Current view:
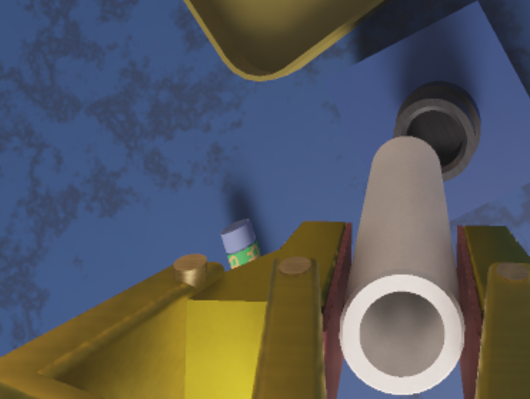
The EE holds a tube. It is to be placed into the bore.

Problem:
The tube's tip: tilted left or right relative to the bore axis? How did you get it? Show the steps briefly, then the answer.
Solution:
Tip at (406, 171)
50 mm back along its center line: (403, 275)
If it were straight, that would be at (368, 252)
The difference has a component of 34.7 px right
At about 5.44 px/mm, that's 34.7 / 5.44 = 6.4 mm
Its rear end leans asin(6.4 / 50) = 7° that way, so its tip points left
So: left
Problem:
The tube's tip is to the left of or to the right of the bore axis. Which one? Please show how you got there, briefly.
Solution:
Tip at (406, 171), bore at (433, 140)
Gap along the axis ≈ 36.4 mm
Pushed straight in, it lands at (420, 139)
Its miss has a component of 13.0 px left
Scale that way ≈ 2.9 px/mm
Offset = 13.0 / 2.9 = 4.5 mm
So: left
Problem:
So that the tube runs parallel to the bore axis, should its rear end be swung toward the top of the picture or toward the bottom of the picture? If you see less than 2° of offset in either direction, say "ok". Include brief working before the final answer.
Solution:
Tip at (406, 171)
50 mm back along its center line: (403, 275)
If it were straight, that would be at (368, 252)
The difference has a component of 22.6 px toward the bottom of the picture
At about 5.74 px/mm, that's 22.6 / 5.74 = 3.9 mm
Its rear end leans asin(3.9 / 50) = 4° that way, so its tip points toward the top of the picture
So: up
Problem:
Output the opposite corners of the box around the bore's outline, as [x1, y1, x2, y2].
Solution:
[405, 111, 462, 169]
